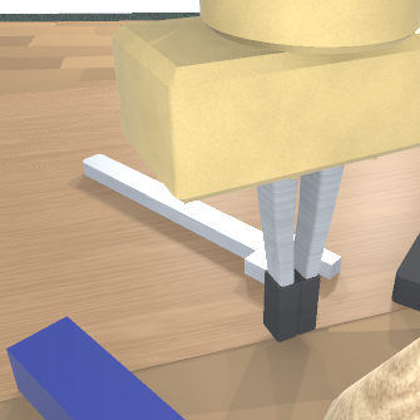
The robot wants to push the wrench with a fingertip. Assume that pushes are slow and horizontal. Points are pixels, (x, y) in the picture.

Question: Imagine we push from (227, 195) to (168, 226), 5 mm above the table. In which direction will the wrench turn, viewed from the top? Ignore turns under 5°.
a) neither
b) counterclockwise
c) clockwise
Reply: b
